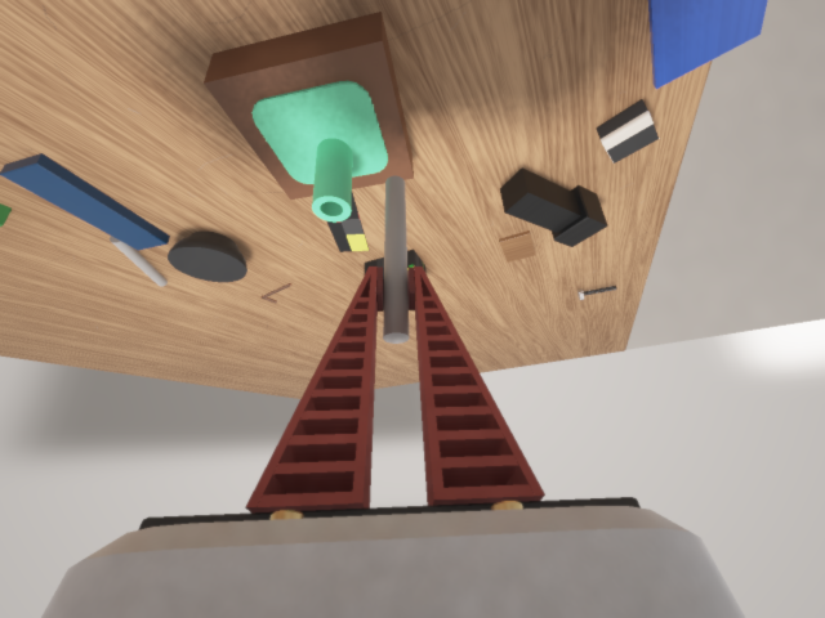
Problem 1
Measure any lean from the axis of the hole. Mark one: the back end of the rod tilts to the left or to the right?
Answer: left
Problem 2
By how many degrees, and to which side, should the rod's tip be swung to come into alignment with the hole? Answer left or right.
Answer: 2 degrees, left
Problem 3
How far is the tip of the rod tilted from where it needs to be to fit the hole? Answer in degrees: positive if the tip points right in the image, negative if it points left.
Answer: +2°
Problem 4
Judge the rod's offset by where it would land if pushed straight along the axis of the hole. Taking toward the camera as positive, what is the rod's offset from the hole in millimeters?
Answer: 22.1 mm
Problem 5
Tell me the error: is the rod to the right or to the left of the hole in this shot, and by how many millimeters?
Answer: To the right, 30.5 millimeters
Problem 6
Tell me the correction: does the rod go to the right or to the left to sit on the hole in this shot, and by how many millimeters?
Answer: To the left, 30.5 millimeters
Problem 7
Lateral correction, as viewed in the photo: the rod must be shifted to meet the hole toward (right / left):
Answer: Left
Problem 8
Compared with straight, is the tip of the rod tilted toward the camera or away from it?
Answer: The tip is tilted 5° away from the camera.
